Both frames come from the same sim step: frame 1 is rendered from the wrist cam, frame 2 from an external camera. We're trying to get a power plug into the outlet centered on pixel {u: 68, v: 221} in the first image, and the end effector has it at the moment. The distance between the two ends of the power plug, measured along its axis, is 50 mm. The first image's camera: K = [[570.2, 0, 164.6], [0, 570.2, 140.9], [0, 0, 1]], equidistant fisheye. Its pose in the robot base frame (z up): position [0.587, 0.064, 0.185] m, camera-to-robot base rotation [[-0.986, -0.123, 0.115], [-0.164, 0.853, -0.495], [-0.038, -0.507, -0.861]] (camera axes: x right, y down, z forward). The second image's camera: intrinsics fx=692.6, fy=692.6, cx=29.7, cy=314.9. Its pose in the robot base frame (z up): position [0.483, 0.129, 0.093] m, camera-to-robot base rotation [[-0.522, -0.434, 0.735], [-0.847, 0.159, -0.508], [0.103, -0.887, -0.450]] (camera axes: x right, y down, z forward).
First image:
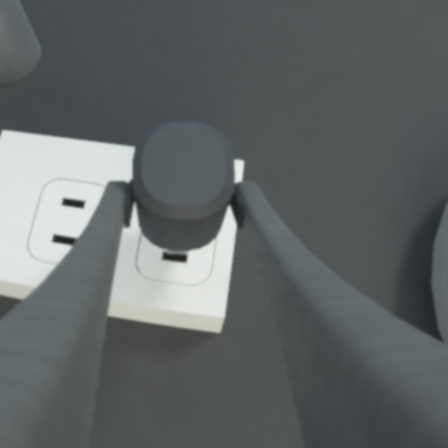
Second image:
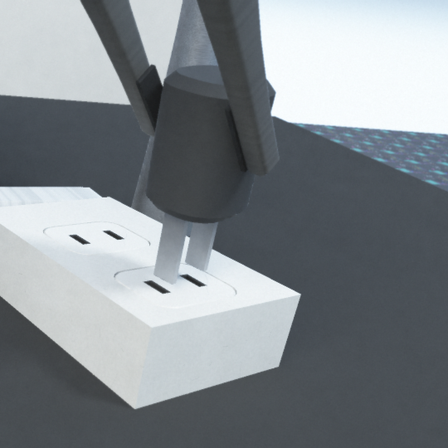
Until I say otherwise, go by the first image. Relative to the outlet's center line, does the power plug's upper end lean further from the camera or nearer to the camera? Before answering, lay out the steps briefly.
Bottom at (178, 231)
50 mm back along its center line: (184, 164)
If it were straight, that would be at (174, 148)
The difference has a component of 17.1 px nearer to the camera
At about 4.0 px/mm, that's 17.1 / 4.0 = 4.3 mm
Its upper end leans asin(4.3 / 50) = 5° that way, so its bottom points further from the camera
Answer: nearer

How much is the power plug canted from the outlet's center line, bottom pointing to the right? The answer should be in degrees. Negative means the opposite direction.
-1

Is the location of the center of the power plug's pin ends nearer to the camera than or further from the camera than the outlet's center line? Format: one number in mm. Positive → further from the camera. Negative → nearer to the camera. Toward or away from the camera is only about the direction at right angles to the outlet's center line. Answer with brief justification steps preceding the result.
The first image: bottom at (178, 231), outlet at (68, 221)
The second image: bottom at (180, 273), outlet at (96, 237)
Let g be the gap along the axis, d the offset away from the first image's camera, and s the offset to the right in the first image
s ≈ 31.6 mm
In the first image it looks -17.3 mm out along the axis: 0.43 g + 0.89 d - 0.19 s = -17.3
In the second image it looks -6.2 mm out along the axis: 0.94 g + 0.31 d - 0.14 s = -6.2
Solving: g = 2.7 mm, d = -14.0 mm
Answer: -14.0

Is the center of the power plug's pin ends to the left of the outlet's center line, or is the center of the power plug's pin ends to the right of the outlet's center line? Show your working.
Bottom at (178, 231), outlet at (68, 221)
Gap along the axis ≈ 2.7 mm
Pushed straight in, it lands at (178, 234)
Its miss has a component of 102.3 px to the right
Scale that way ≈ 3.24 px/mm
Offset = 102.3 / 3.24 = 31.6 mm
Answer: right

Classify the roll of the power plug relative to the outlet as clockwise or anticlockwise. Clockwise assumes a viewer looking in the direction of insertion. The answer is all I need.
anticlockwise

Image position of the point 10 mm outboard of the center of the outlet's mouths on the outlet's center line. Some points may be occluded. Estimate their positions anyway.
(62, 208)

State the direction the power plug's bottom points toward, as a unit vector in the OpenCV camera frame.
[0.00, 0.44, 0.90]

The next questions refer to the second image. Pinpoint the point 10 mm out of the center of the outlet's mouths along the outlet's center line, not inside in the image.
(101, 204)

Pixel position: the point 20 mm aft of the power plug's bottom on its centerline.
(195, 201)

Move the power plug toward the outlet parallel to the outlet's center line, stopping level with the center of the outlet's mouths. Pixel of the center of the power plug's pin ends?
(178, 283)

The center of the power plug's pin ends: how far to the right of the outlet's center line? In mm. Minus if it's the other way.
+24.5

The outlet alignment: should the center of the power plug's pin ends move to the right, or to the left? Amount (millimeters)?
24.5 mm left
